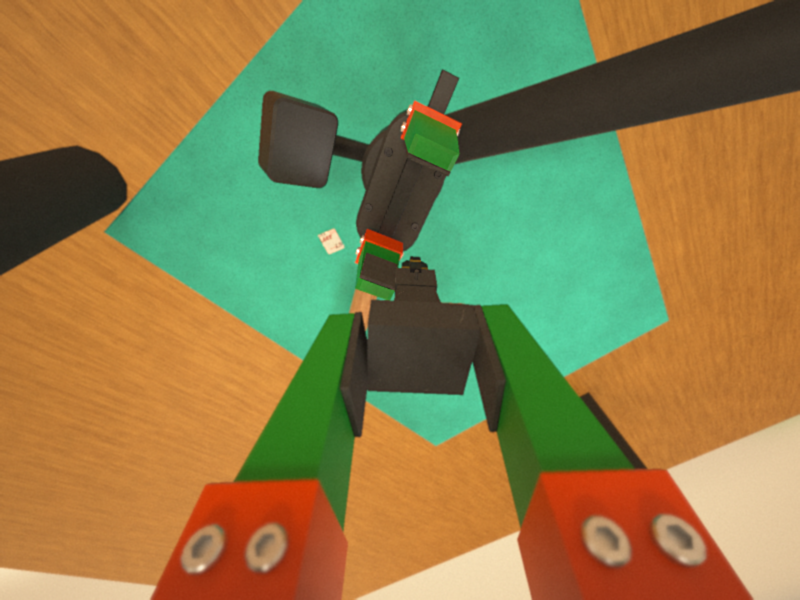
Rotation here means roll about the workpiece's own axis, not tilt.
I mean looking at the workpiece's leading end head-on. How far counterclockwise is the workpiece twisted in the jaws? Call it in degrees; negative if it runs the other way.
8
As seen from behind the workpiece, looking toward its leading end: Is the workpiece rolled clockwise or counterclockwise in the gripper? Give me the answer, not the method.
clockwise
